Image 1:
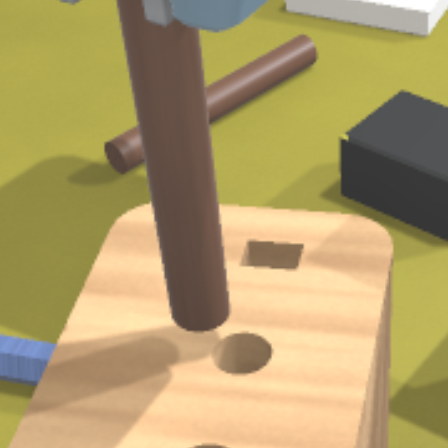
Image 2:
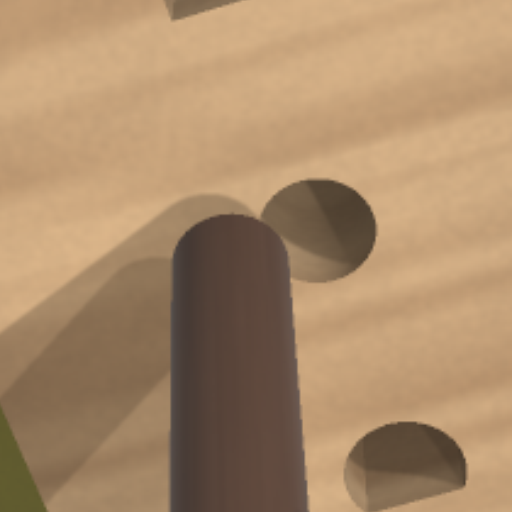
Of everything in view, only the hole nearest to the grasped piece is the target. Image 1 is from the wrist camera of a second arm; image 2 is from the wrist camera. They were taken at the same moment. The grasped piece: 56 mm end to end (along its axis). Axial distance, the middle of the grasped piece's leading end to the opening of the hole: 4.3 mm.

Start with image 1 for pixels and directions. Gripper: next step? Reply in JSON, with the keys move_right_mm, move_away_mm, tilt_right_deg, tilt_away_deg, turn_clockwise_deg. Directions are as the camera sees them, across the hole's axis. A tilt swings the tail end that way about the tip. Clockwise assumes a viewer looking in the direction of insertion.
{"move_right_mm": 4.0, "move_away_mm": -3.2, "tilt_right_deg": -1, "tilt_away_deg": 1, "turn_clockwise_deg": 0}
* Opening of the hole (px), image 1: [242, 353]
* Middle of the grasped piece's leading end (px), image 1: [200, 311]
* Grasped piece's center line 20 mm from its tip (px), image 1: [179, 159]
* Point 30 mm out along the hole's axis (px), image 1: [210, 116]
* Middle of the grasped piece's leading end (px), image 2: [230, 265]
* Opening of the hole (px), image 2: [317, 231]
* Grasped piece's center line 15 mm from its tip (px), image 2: [235, 410]
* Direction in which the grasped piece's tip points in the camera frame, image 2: [-0.03, -0.42, 0.91]
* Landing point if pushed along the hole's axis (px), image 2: [231, 229]
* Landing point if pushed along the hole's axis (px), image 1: [205, 339]
